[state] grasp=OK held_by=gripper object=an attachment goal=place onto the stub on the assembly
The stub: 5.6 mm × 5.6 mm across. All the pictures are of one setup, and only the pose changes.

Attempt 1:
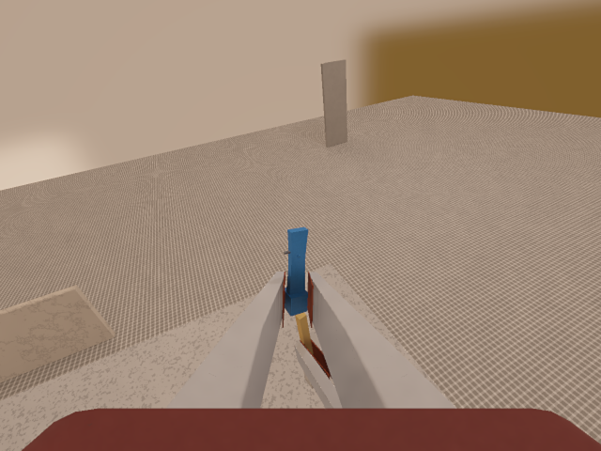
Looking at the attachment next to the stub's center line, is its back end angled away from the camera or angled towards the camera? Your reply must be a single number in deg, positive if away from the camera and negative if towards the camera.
12
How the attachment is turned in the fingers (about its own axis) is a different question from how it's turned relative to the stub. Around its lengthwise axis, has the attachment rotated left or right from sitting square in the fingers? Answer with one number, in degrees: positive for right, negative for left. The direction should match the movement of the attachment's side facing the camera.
26
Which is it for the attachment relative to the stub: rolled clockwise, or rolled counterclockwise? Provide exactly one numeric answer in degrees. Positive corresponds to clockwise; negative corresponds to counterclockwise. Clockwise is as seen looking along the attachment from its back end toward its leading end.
8
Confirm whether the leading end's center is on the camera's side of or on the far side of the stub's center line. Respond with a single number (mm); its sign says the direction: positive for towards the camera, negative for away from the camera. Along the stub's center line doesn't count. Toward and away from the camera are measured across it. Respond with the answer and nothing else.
3
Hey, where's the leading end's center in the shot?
[295, 308]

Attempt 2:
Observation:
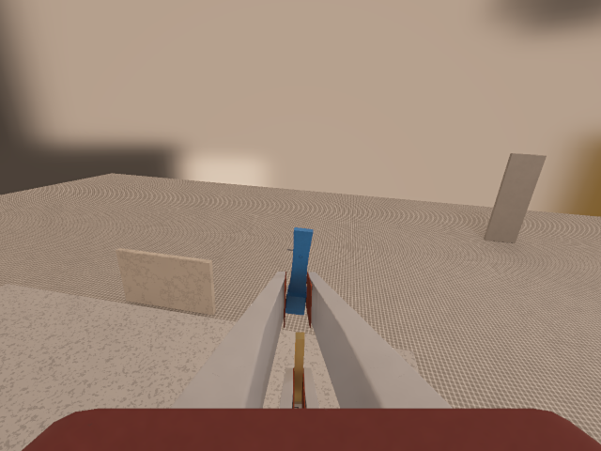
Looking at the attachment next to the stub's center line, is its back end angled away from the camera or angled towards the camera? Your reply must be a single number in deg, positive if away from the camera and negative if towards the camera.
0
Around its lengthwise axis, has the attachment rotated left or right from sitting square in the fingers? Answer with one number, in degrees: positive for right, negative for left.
-5
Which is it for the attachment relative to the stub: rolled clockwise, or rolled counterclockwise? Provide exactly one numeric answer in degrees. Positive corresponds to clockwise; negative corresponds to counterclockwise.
5
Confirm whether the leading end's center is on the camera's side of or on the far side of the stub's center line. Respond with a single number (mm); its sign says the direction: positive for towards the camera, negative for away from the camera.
-10
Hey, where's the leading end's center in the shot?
[295, 308]

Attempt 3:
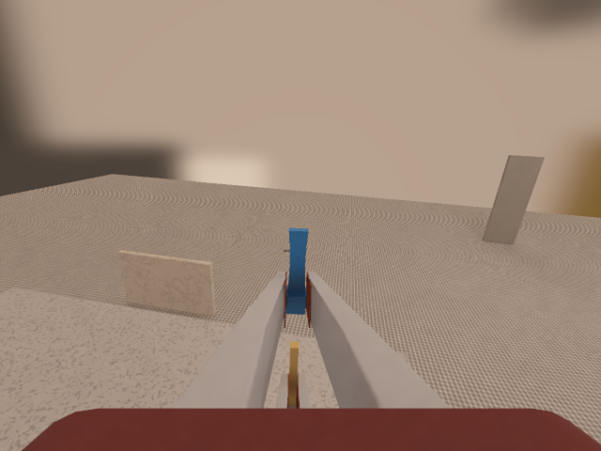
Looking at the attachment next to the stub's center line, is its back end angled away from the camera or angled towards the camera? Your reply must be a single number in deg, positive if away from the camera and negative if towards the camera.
0
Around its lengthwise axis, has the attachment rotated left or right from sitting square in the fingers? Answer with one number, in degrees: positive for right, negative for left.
0
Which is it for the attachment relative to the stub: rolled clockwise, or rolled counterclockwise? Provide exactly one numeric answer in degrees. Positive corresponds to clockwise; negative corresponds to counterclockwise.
0
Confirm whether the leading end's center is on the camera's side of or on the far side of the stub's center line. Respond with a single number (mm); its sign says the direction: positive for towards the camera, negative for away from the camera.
0
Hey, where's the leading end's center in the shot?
[295, 308]

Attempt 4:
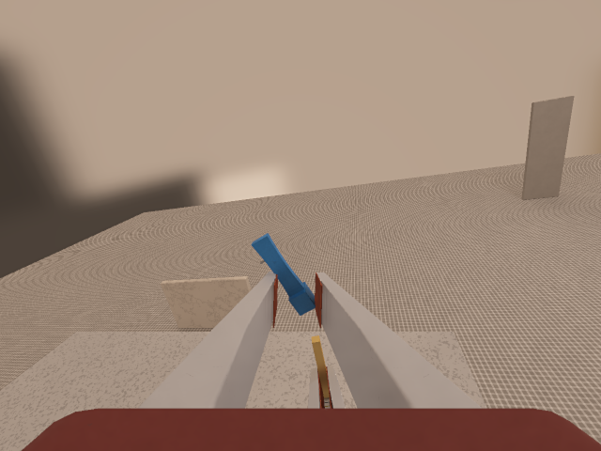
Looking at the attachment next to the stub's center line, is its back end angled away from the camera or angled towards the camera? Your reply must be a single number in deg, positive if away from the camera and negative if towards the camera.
3
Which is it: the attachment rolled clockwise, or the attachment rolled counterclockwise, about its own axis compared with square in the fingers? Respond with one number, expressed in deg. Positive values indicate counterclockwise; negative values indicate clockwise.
-1
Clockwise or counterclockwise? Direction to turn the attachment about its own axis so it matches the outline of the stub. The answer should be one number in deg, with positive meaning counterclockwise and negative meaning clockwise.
-1
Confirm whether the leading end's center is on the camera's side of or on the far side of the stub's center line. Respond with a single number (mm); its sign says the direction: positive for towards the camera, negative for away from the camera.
6
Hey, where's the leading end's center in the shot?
[307, 306]

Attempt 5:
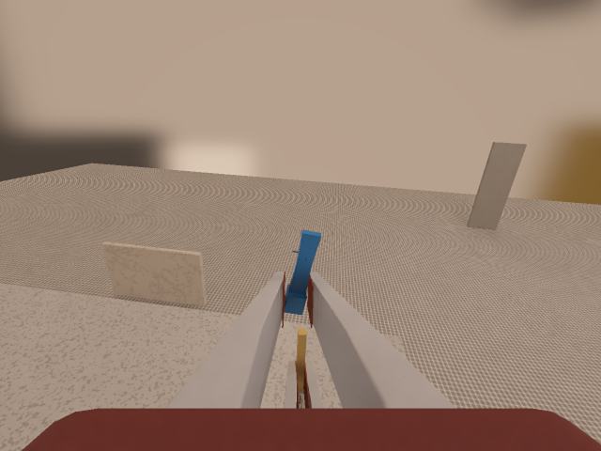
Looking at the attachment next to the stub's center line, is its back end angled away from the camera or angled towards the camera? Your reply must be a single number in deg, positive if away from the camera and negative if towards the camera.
-1
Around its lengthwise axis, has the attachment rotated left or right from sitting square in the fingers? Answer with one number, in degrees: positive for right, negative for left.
0
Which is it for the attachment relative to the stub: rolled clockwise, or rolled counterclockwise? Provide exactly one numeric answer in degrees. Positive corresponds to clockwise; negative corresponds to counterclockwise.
3
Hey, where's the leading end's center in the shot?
[292, 307]

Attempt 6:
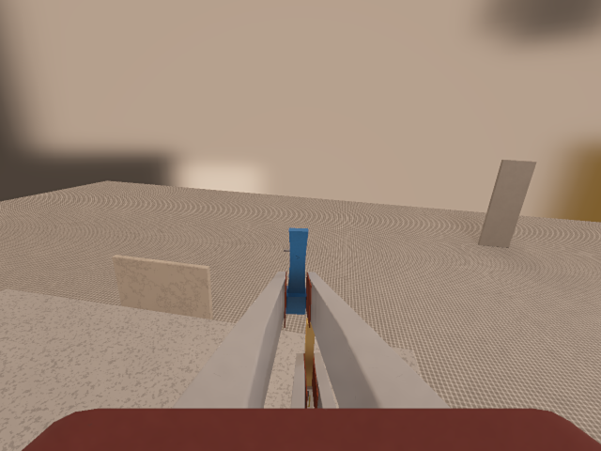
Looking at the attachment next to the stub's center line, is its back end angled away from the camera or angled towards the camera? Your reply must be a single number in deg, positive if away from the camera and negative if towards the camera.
-2
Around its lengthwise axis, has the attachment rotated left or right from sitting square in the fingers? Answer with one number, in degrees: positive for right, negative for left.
0
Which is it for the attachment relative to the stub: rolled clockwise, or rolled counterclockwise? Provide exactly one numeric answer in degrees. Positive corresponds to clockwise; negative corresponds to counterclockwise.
1
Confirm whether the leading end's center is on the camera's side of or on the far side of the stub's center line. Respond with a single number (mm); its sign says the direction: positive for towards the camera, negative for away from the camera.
2
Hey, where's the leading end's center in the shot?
[295, 308]
